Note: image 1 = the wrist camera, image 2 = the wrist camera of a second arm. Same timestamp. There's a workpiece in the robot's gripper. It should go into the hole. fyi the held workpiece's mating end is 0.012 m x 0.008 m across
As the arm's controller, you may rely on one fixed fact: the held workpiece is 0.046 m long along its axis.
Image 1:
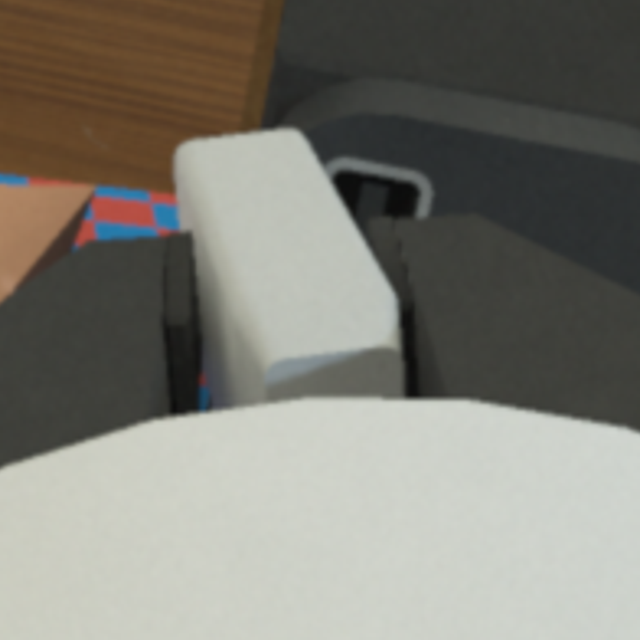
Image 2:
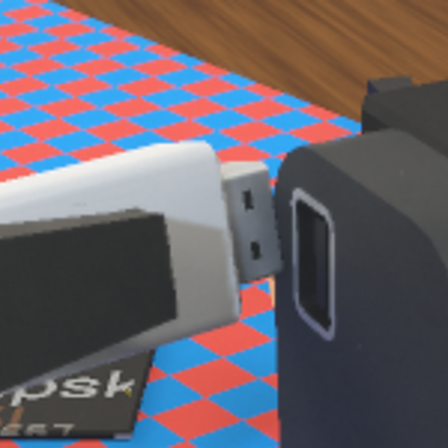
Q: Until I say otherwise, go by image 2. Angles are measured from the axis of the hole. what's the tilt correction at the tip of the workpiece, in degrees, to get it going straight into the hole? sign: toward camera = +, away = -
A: +13°

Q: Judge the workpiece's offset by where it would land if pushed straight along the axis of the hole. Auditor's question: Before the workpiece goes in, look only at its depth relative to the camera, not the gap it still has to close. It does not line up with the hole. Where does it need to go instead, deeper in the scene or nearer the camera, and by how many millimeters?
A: Nearer the camera, 11 mm

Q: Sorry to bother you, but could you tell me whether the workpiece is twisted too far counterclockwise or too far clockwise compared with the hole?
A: Counterclockwise

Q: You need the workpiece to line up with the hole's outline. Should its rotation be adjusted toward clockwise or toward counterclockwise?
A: It should be adjusted toward clockwise.

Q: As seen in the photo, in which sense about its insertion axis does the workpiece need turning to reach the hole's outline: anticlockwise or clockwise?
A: clockwise

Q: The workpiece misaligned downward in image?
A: No

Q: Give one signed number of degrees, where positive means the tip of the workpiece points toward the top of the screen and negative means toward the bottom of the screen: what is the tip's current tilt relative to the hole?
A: 3

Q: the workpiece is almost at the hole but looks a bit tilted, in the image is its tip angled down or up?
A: its tip is angled up.

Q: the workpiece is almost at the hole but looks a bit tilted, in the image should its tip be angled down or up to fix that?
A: its tip should be angled down.
